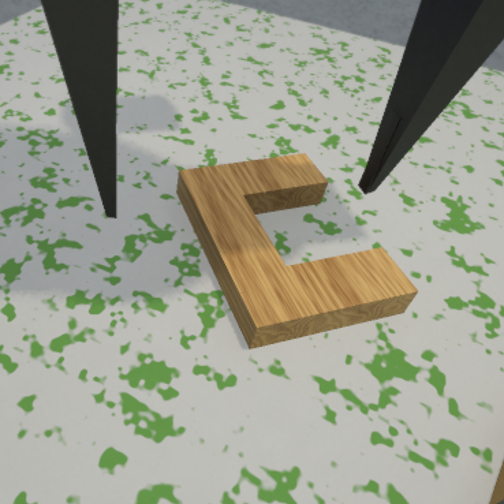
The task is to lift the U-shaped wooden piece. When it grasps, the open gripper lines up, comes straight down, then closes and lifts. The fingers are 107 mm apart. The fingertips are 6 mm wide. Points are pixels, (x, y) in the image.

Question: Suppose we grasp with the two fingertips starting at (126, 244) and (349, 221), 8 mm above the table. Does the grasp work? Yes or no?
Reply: Yes
